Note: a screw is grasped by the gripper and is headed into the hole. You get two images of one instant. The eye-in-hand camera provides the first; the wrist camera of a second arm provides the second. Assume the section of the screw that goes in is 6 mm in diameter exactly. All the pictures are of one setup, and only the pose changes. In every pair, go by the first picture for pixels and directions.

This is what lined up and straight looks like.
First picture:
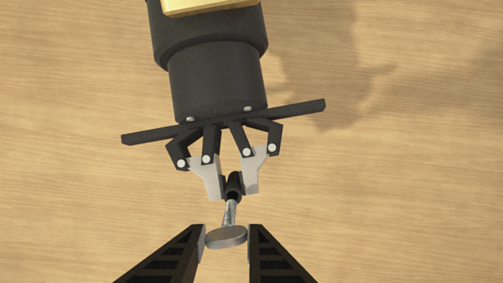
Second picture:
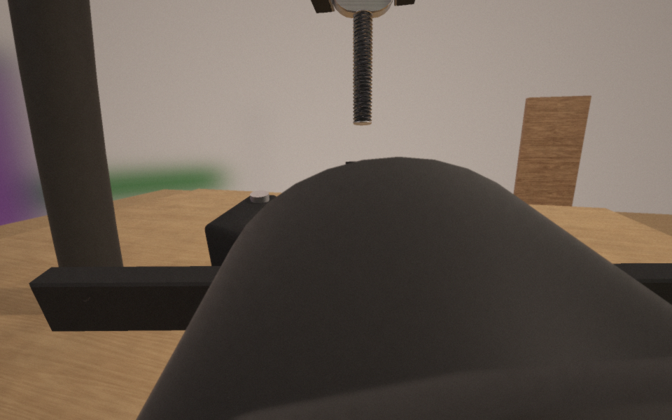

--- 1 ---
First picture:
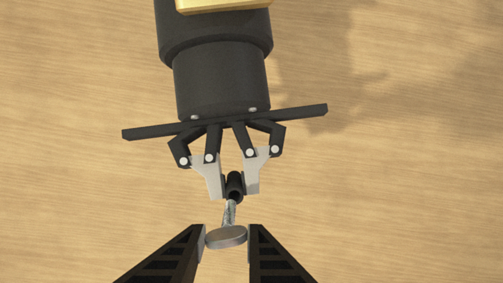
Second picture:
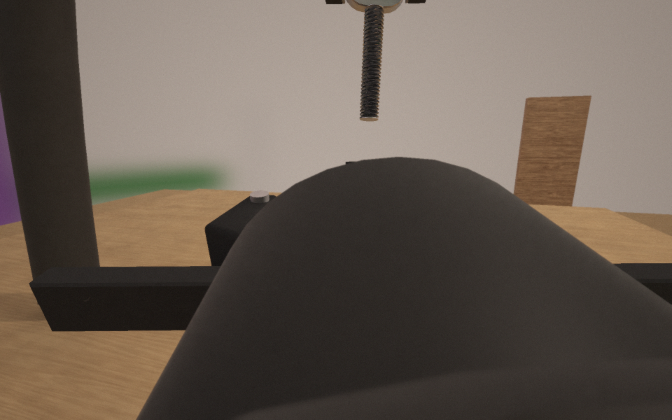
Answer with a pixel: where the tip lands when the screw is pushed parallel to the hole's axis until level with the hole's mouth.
[231, 196]

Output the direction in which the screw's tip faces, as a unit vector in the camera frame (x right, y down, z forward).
[-0.01, -0.18, 0.98]

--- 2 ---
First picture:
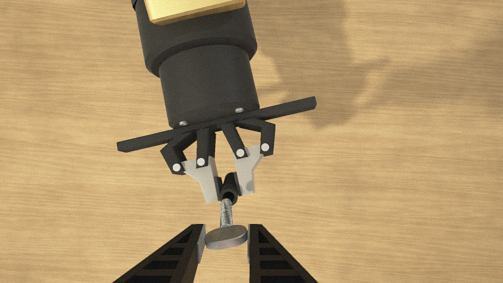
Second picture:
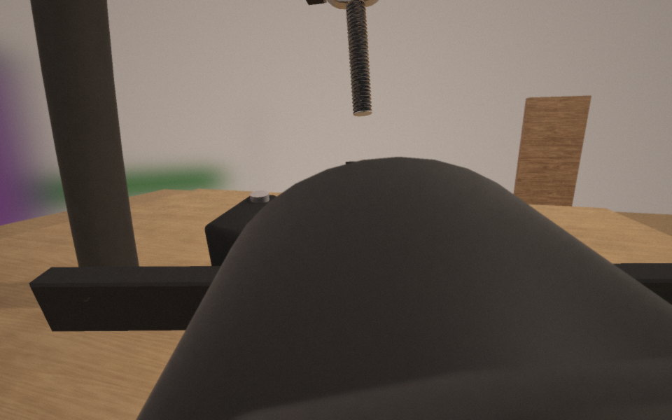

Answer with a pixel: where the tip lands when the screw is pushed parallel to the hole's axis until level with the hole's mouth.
[228, 194]

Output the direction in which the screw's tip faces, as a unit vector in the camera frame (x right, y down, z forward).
[-0.07, -0.19, 0.98]

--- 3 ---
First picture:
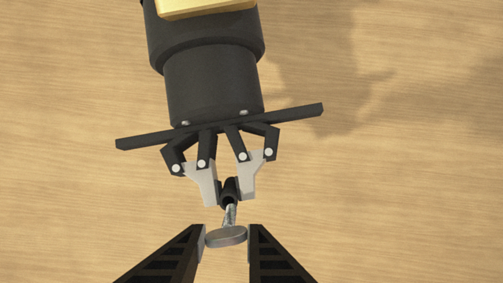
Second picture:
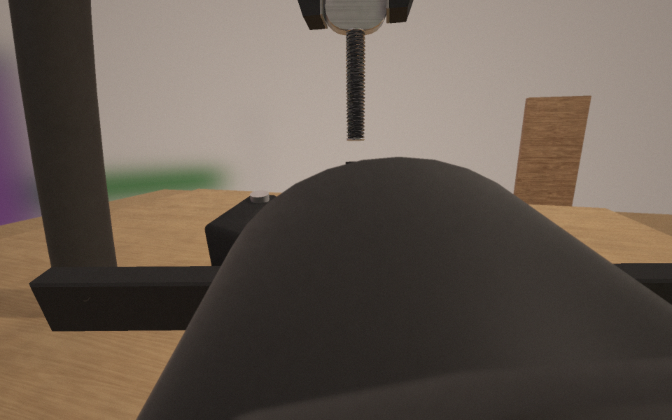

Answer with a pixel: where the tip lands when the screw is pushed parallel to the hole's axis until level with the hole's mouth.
[232, 204]

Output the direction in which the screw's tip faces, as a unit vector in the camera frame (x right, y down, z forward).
[0.00, -0.11, 0.99]

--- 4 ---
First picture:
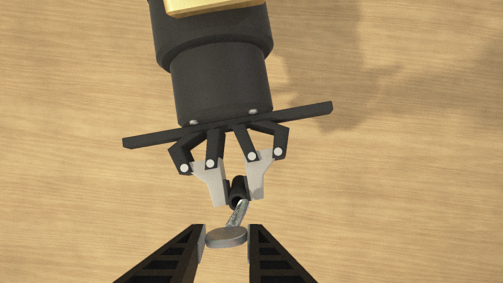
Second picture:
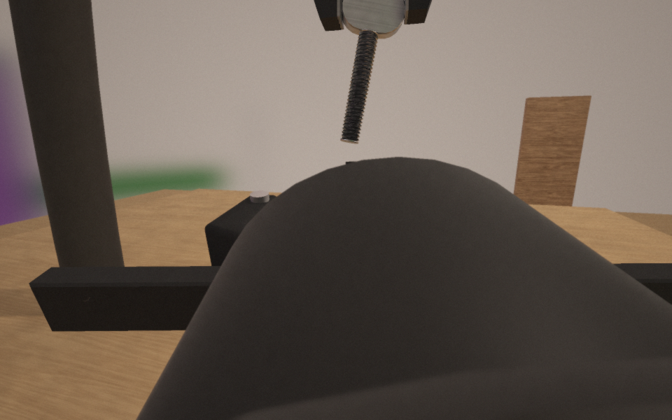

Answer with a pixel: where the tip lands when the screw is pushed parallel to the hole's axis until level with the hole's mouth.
[244, 199]

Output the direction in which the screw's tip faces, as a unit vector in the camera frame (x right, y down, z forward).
[0.18, -0.19, 0.97]
